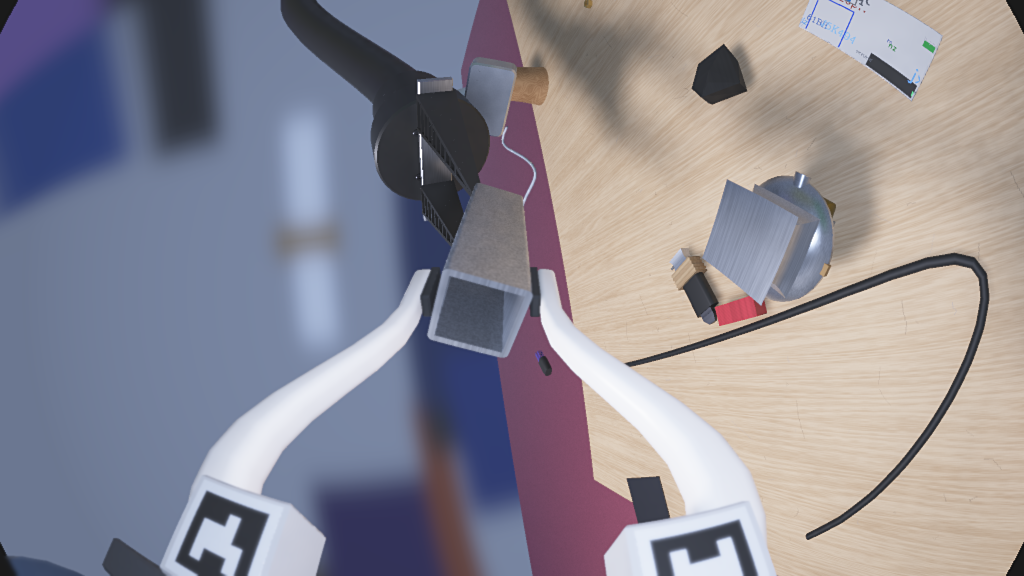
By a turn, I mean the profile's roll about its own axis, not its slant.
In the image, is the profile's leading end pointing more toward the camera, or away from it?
away
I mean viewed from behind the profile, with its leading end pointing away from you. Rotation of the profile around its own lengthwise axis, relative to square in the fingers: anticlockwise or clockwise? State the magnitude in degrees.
18° clockwise
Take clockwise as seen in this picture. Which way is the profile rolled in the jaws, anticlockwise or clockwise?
clockwise
